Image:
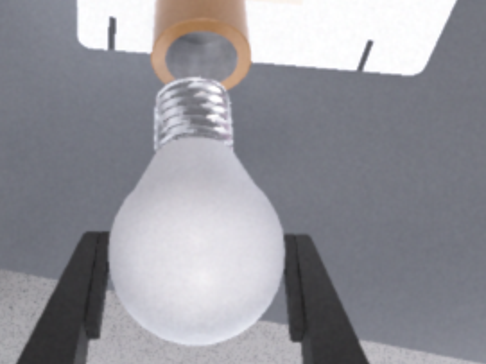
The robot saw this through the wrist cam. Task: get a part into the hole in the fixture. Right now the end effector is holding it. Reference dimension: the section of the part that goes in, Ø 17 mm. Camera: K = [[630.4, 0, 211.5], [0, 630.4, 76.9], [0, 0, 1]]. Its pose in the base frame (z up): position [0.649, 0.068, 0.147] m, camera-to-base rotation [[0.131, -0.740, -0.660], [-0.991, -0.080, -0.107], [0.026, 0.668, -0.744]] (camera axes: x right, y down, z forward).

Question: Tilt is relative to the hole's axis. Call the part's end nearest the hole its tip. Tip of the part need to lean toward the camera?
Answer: No
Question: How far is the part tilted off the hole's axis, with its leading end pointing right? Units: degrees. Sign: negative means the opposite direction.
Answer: -1
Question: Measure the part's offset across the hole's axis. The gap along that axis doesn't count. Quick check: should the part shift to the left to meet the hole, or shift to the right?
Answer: It should shift to the right.
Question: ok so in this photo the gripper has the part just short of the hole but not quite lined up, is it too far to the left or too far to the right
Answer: too far to the left
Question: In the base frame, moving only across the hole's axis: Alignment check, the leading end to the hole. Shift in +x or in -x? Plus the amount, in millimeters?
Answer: 0 mm
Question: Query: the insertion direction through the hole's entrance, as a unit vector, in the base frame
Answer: [0.00, 0.00, -1.00]
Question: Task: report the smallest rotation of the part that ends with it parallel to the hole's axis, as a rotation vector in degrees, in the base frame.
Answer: [-2, 6, 0]
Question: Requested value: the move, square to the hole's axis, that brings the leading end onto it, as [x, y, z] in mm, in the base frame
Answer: [0.4, -2.2, 0.0]
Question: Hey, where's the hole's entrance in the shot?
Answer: (201,59)
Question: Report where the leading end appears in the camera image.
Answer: (192,99)
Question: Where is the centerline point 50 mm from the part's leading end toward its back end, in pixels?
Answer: (198,320)
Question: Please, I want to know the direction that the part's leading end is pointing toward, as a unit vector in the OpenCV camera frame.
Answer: [-0.04, -0.74, 0.67]
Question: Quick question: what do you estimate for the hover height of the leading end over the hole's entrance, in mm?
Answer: 13 mm
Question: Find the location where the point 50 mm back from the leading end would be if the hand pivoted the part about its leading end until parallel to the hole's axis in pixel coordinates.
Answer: (193,306)
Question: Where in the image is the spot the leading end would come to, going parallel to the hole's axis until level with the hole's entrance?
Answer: (192,60)
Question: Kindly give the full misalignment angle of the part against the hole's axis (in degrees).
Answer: 6°
